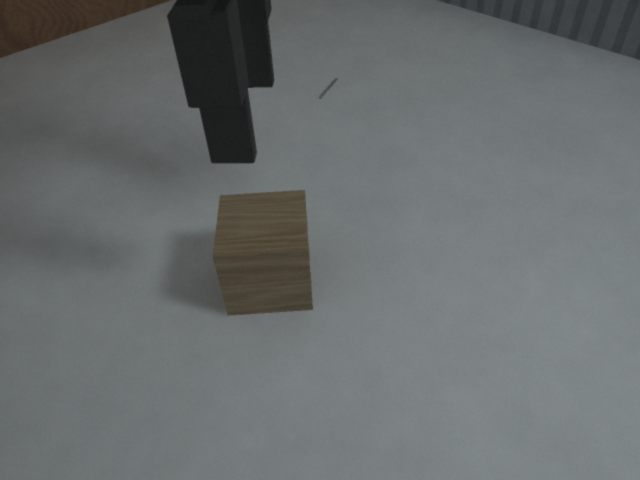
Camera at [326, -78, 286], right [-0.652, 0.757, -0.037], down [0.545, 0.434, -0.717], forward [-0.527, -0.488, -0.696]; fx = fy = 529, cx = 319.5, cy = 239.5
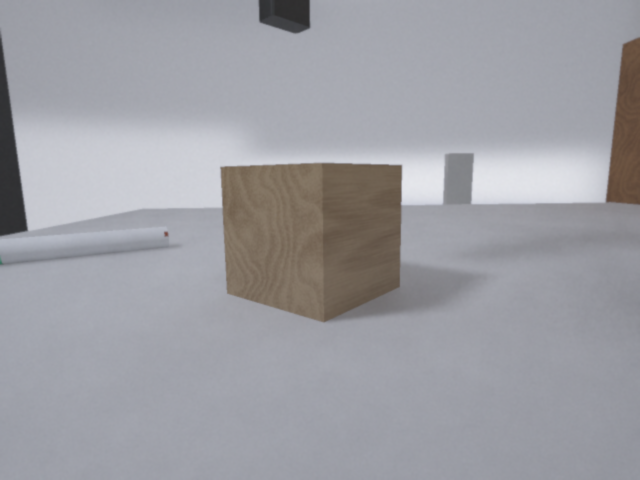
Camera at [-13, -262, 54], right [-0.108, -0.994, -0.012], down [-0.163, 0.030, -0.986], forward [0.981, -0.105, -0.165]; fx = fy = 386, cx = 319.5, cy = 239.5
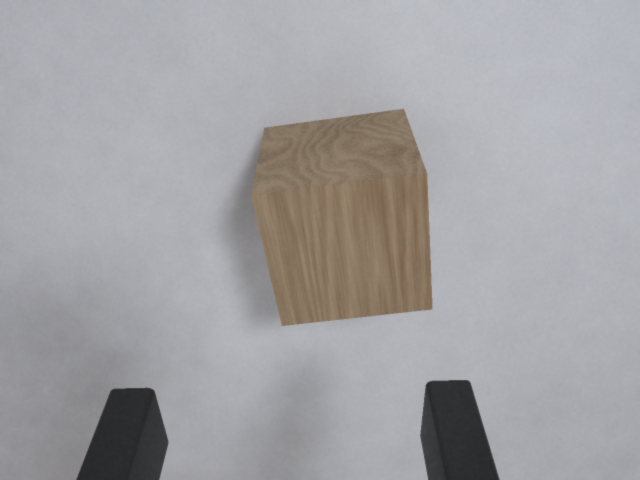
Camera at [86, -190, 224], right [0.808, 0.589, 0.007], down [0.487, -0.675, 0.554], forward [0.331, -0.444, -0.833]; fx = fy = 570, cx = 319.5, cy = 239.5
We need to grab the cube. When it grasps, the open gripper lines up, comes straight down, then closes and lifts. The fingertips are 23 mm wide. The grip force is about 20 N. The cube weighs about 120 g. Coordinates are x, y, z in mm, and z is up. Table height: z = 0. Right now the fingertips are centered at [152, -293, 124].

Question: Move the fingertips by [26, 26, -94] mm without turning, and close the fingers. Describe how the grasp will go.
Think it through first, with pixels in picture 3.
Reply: Open fingertips: [303, 214] and [476, 210]
Their height above the table: 29 mm
Way in: a finger hits the cube at [296, 229].
Answer: A finger hits the cube on the way in.

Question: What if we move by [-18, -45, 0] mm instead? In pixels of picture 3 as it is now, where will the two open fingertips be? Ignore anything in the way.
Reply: [34, 477] and [271, 472]
